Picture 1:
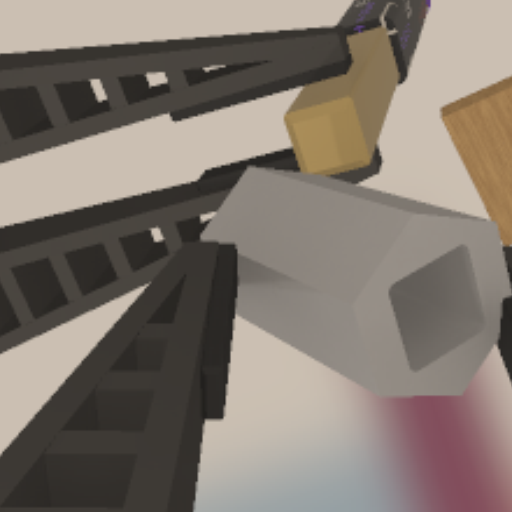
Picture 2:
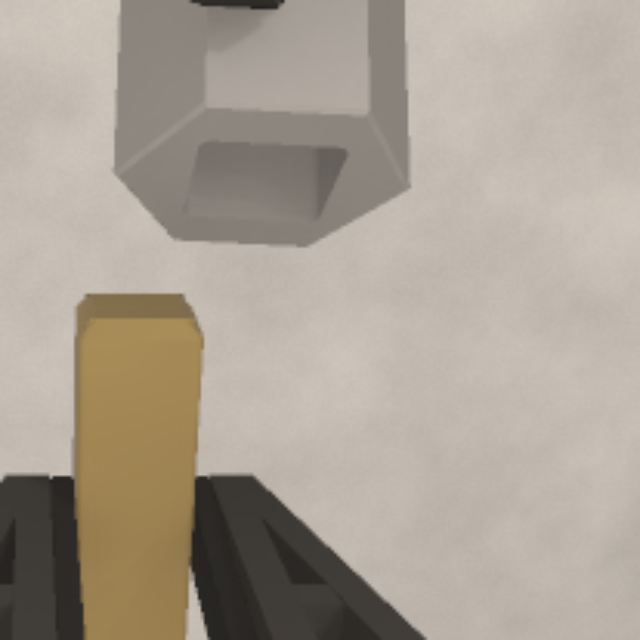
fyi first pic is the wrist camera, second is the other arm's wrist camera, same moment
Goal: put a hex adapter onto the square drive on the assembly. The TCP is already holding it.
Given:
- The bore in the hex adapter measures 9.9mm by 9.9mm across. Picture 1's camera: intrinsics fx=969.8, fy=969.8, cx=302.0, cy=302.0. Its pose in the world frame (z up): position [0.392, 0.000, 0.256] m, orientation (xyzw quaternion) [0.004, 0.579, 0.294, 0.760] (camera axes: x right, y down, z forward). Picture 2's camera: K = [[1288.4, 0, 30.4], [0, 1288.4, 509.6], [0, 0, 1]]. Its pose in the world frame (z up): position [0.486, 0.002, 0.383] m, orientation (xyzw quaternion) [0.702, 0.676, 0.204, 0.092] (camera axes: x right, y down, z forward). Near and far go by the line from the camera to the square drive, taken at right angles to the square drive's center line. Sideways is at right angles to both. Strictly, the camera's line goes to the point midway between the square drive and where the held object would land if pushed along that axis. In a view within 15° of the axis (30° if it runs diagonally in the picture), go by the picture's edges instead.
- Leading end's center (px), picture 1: [273, 241]
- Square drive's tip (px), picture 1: [325, 142]
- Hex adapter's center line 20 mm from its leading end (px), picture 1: [362, 277]
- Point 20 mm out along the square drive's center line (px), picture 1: [298, 197]
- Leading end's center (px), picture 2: [261, 183]
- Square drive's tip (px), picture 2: [137, 306]
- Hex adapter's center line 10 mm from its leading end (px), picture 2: [262, 59]
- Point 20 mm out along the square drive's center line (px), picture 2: [147, 34]
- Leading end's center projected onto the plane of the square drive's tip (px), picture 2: [250, 335]
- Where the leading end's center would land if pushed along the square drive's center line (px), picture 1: [289, 209]
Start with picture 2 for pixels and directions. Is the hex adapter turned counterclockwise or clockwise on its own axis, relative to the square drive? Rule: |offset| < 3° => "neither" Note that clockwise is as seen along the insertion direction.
neither
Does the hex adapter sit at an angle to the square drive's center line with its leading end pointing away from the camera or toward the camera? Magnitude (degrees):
42° toward
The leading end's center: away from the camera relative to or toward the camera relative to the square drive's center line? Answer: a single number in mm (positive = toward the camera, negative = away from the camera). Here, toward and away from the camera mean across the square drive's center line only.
6.6
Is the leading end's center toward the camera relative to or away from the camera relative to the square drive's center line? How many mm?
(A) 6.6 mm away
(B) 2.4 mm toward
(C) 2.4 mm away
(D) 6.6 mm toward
D
